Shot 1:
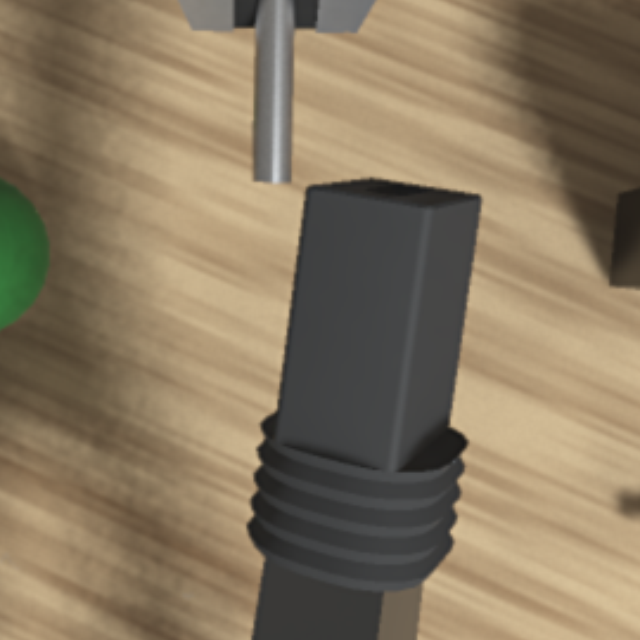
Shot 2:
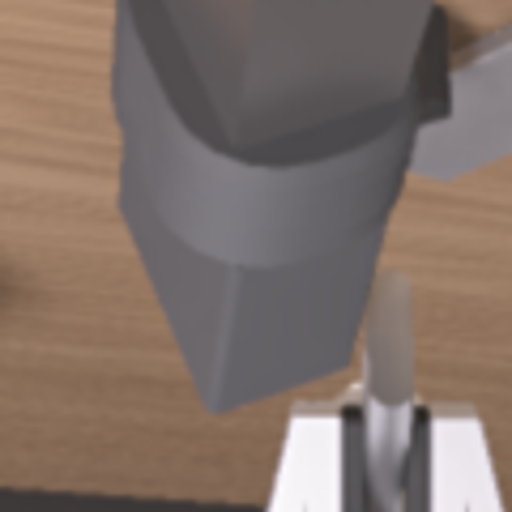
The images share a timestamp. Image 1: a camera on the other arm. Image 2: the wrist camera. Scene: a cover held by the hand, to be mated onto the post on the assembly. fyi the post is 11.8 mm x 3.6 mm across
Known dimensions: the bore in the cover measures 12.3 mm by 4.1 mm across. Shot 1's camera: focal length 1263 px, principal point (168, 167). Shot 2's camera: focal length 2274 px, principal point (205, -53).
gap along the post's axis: 0.9 mm
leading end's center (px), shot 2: (231, 282)
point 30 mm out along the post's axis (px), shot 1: (265, 490)
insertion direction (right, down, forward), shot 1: [0.02, -1.00, -0.03]
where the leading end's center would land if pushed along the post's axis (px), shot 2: (231, 287)
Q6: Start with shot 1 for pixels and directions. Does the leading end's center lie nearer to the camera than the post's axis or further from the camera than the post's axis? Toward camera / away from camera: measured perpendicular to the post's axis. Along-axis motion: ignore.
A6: further
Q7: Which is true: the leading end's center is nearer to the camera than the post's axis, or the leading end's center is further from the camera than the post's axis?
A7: further
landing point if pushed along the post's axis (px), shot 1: (398, 180)
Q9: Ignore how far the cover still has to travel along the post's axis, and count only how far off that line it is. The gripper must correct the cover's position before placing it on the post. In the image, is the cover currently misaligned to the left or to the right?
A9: To the right
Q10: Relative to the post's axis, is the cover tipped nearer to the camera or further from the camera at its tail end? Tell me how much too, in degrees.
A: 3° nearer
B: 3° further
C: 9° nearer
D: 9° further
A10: B
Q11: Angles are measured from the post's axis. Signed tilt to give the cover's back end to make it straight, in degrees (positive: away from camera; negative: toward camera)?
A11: -3°
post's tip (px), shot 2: (390, 337)
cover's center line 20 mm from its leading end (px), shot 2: (252, 155)
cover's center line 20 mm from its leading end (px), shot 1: (371, 387)
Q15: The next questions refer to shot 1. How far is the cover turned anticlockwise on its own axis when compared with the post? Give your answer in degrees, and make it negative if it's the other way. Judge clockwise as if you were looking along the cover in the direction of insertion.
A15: 23
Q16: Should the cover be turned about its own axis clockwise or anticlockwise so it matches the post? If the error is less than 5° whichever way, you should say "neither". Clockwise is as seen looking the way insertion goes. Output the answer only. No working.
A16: clockwise
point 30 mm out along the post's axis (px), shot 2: (402, 162)
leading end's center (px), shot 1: (398, 190)
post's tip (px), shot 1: (271, 180)
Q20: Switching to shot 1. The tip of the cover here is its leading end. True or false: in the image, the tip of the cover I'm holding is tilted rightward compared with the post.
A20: True
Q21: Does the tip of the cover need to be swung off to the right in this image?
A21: No.
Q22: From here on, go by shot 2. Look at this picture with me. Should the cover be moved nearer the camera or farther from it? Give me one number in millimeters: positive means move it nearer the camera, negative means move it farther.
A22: +4.2 mm
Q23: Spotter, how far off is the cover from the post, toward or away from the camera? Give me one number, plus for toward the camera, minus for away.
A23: -4.2 mm
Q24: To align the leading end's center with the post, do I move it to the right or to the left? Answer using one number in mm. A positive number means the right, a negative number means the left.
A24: 12.6
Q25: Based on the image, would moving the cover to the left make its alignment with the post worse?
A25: Yes
